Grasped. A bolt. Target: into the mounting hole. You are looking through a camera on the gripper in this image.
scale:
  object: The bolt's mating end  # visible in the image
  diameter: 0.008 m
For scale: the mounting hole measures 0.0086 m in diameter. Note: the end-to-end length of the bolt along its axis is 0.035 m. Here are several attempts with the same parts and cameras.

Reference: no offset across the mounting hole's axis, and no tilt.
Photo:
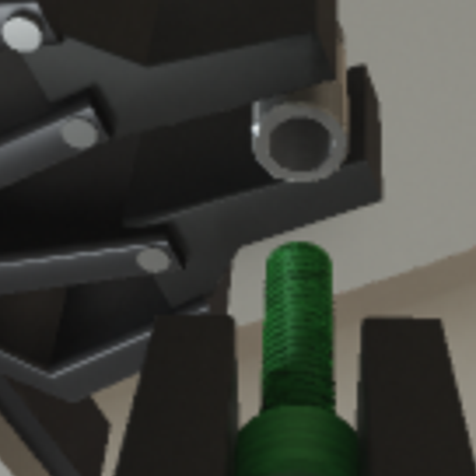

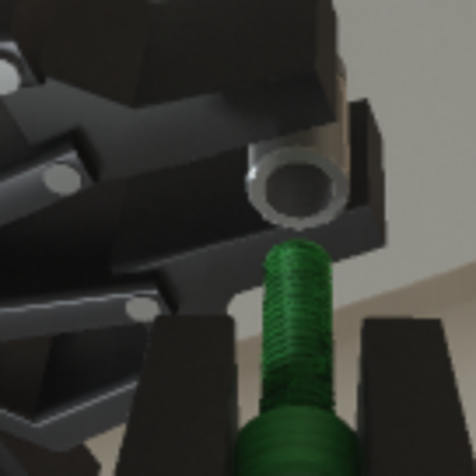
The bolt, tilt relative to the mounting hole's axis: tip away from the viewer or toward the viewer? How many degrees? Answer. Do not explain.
0°
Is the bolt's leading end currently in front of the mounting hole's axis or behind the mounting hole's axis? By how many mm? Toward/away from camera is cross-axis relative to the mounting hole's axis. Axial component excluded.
2 mm behind
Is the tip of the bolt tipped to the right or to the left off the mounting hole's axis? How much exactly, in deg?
0°

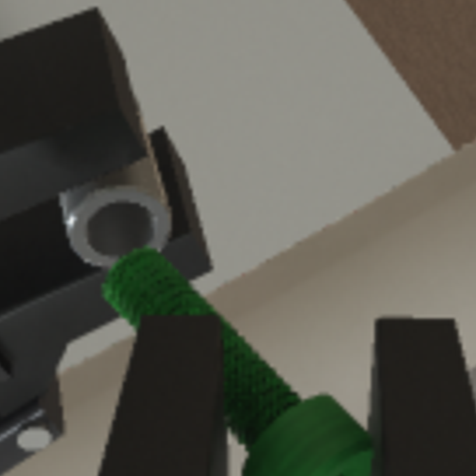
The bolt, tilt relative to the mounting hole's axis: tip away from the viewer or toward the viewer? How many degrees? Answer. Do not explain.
12° toward
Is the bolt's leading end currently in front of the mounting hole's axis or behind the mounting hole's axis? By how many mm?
5 mm in front
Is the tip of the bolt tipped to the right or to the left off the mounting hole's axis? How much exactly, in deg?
25° left

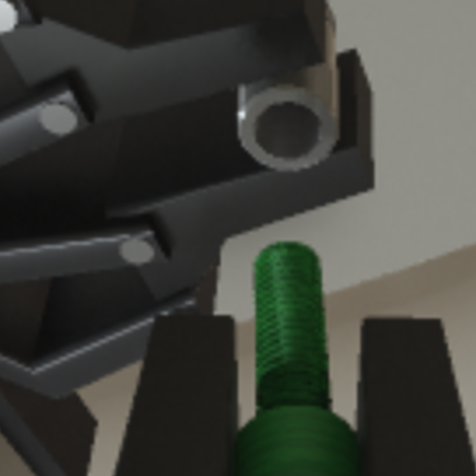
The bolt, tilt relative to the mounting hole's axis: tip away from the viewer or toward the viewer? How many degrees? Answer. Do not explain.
0°
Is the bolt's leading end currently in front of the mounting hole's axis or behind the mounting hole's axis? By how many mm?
5 mm behind
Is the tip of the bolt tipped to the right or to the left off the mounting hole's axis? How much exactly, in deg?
3° left

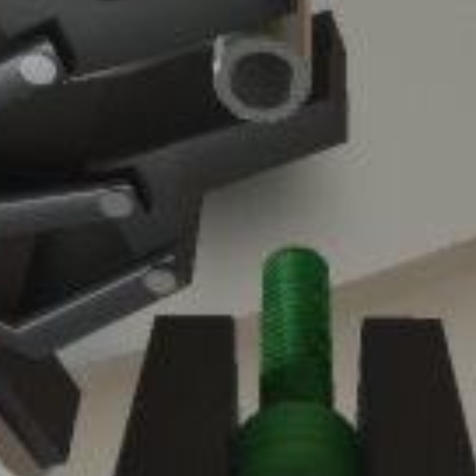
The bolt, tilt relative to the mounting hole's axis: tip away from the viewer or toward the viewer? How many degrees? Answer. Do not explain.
1° away
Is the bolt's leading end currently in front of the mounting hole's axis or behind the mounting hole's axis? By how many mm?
8 mm behind
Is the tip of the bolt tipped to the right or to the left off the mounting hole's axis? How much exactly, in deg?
0°

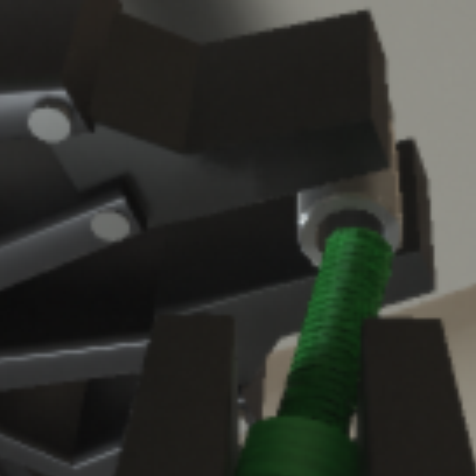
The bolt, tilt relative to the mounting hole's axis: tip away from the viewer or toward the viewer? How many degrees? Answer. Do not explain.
8° toward
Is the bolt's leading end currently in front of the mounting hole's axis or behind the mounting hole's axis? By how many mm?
3 mm in front
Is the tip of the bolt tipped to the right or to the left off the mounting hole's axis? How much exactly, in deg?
14° right

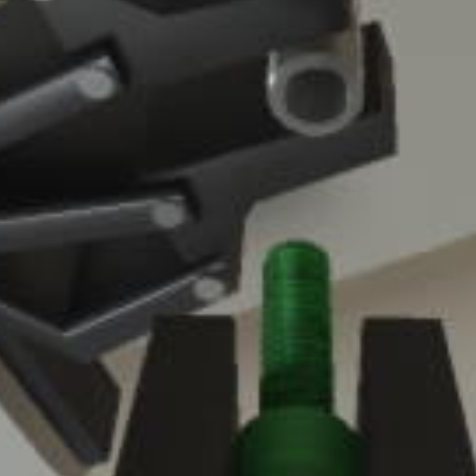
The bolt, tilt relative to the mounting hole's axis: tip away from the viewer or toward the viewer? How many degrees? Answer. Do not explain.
1° toward
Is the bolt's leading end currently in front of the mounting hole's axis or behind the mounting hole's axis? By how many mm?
4 mm behind
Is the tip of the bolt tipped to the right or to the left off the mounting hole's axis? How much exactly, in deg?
1° left
